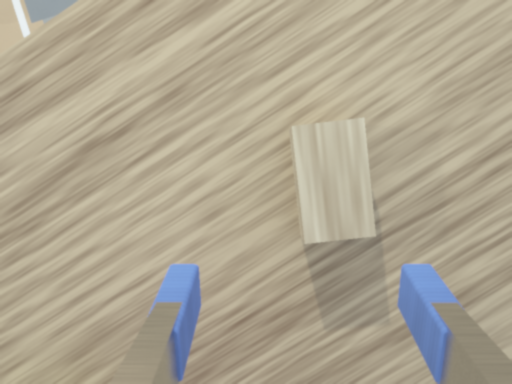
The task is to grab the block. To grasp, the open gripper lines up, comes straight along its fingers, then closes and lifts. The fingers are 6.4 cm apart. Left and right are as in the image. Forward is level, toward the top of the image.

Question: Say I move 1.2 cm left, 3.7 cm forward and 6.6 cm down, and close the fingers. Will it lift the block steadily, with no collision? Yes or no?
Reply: No

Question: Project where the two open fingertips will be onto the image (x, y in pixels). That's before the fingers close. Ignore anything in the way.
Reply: [196, 170] and [332, 169]

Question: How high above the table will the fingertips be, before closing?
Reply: 0.8 cm
